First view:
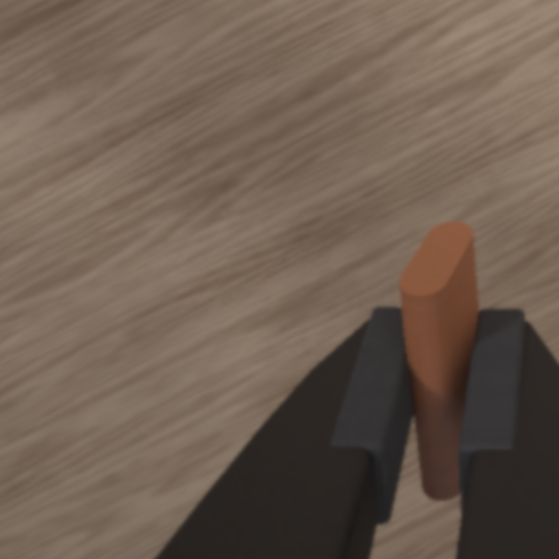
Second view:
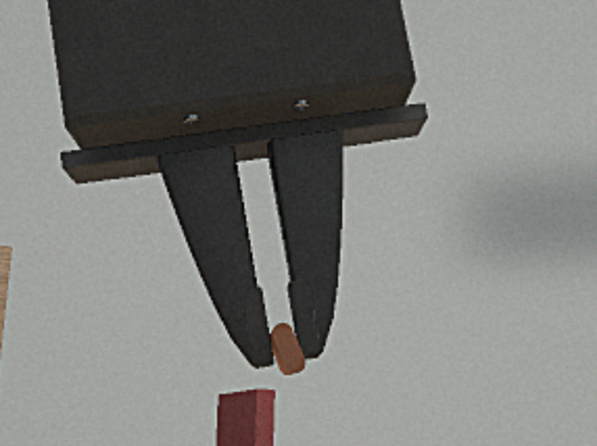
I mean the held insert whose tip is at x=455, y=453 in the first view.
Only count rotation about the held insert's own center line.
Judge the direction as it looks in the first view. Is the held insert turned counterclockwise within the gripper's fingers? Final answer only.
No

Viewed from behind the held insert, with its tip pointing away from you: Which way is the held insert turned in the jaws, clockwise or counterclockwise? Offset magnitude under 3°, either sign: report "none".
Clockwise

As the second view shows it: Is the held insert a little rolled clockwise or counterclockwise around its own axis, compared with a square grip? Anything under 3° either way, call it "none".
Counterclockwise

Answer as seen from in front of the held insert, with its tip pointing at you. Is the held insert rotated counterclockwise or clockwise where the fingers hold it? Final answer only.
Counterclockwise
